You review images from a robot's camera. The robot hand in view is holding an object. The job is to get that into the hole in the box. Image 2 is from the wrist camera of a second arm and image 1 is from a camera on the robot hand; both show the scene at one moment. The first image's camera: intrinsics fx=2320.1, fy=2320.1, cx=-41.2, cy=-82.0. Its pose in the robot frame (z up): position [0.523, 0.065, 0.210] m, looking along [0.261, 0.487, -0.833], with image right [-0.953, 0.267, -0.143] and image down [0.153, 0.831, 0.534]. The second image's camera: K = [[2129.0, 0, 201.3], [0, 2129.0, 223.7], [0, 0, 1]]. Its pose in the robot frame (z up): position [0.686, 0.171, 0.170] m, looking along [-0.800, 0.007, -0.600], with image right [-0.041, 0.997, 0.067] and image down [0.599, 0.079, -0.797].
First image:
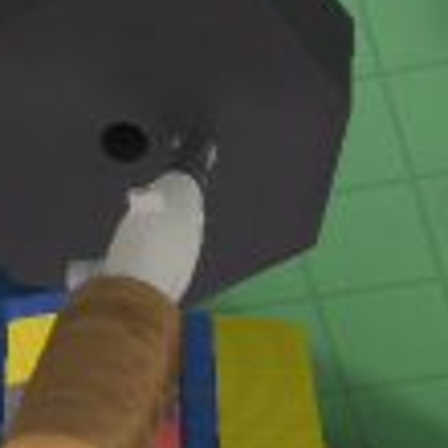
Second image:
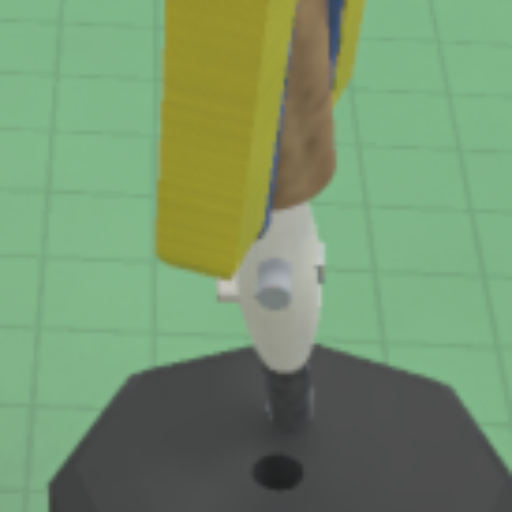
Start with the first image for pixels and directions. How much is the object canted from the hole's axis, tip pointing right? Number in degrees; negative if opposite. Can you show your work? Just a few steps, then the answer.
Tip at (196, 145)
30 mm back along its center line: (114, 353)
If it were straight, that would be at (167, 383)
The difference has a component of 57.0 px left
At about 13.93 px/mm, that's 57.0 / 13.93 = 4.1 mm
Its rear end leans asin(4.1 / 30) = 8° that way, so its tip points right
=> 8

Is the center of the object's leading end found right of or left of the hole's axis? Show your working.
Tip at (196, 145), hole at (124, 142)
Gap along the axis ≈ 0.4 mm
Pushed straight in, it lands at (196, 143)
Its miss has a component of 71.7 px right
Scale that way ≈ 12.0 px/mm
Offset = 71.7 / 12.0 = 6.0 mm
=> right

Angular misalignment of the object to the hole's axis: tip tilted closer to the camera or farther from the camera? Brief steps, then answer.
If it were straight, the object would be seen about 35° from end-on
It's seen about 33° from end-on
Its rear end leans 35 - 33 = 2° closer to the camera, so its tip points farther from the camera
=> farther

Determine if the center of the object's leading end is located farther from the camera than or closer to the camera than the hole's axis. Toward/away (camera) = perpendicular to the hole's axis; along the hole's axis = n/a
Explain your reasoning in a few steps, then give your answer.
The first image: tip at (196, 145), hole at (124, 142)
The second image: tip at (291, 418), hole at (277, 472)
Let g be the gap along the axis, d the offset away from the first image's camera, and s the offset to the right in the first image
s ≈ 6.0 mm
In the first image it looks -0.8 mm out along the axis: 0.58 g + 0.82 d - 0.02 s = -0.8
In the second image it looks 4.4 mm out along the axis: 0.73 g - 0.22 d + 0.65 s = 4.4
Solving: g = 0.4 mm, d = -1.1 mm
=> closer
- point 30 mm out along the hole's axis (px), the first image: (84, 377)
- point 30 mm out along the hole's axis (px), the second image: (292, 158)
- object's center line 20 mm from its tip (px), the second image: (274, 237)
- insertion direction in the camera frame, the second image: [-0.01, 0.80, 0.60]
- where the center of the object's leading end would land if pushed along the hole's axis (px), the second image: (291, 421)
